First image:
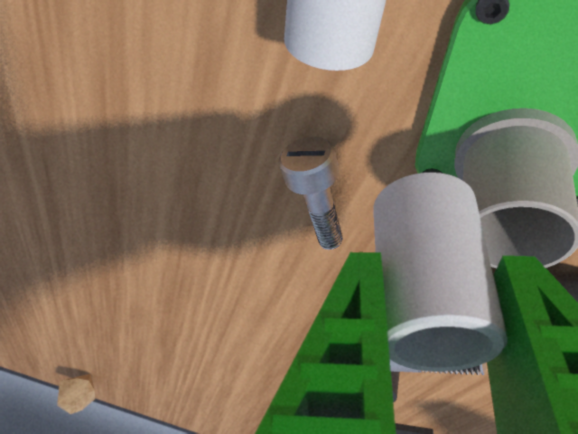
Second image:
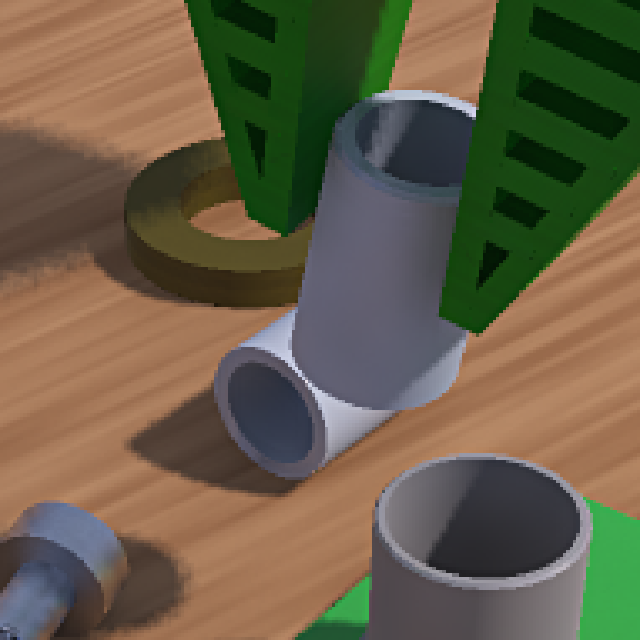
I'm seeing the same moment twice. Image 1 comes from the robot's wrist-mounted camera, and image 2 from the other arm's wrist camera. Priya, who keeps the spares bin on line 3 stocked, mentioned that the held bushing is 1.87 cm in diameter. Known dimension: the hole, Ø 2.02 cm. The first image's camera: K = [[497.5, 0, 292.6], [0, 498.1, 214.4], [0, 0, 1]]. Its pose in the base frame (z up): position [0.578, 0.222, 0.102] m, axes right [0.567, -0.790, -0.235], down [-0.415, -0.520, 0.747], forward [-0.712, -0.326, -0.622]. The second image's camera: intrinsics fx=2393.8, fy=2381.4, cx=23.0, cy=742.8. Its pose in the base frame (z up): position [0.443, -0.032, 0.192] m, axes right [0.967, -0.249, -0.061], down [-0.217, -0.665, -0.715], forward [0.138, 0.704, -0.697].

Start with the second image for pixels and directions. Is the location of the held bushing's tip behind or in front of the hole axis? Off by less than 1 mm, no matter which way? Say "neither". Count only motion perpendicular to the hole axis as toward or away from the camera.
behind

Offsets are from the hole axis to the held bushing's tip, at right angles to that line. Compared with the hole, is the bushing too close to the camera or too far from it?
Too far

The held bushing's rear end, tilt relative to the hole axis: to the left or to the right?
right

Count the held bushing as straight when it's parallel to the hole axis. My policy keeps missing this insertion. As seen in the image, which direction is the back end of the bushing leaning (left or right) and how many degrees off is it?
Right, 8 degrees

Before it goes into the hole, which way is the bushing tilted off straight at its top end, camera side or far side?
Camera side

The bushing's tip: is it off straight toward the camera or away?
Away, by 5°.
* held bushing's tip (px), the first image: [423, 207]
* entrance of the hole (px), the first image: [519, 239]
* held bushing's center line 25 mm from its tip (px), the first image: [439, 329]
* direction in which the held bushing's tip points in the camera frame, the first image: [0.06, -0.77, 0.64]
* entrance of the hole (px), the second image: [482, 516]
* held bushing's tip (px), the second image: [374, 352]
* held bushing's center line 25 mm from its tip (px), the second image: [419, 167]
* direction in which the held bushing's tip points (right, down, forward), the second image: [-0.07, 0.63, 0.77]
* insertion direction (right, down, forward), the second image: [0.06, 0.71, 0.70]
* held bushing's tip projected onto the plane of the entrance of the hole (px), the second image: [372, 396]
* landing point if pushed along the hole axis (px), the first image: [425, 185]

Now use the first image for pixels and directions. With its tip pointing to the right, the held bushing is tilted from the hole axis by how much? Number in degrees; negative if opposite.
-10

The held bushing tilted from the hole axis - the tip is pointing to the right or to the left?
left
